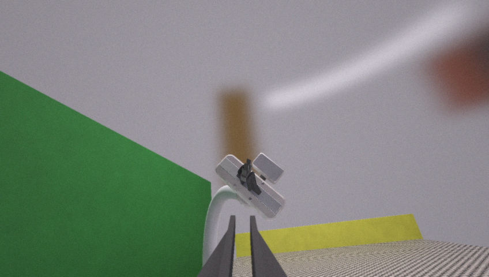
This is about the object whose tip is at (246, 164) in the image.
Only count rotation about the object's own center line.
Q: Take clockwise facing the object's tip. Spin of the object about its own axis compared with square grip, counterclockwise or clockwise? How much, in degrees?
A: 16 degrees counterclockwise

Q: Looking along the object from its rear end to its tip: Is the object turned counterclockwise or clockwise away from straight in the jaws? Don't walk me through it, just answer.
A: clockwise
